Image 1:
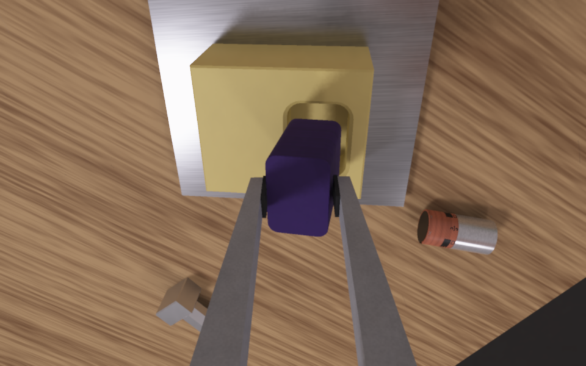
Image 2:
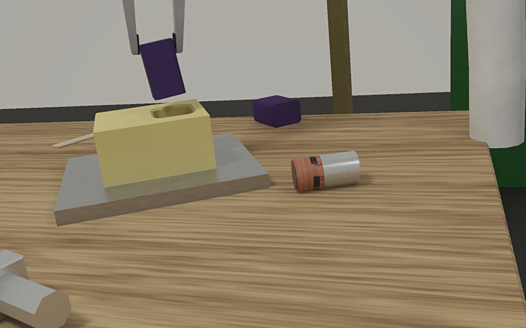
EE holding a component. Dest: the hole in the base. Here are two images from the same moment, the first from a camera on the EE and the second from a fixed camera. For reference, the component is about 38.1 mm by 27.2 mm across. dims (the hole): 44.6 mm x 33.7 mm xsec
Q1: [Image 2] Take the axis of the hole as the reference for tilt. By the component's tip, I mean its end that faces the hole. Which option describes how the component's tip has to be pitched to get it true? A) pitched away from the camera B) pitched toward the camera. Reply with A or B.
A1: A

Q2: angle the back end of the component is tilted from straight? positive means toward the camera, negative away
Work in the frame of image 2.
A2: -3°

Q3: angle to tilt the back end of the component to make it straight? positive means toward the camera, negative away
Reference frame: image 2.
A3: +3°

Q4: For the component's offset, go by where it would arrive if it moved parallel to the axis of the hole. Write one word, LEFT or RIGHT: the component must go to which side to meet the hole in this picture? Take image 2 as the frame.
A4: RIGHT

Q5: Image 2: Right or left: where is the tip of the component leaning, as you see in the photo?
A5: right
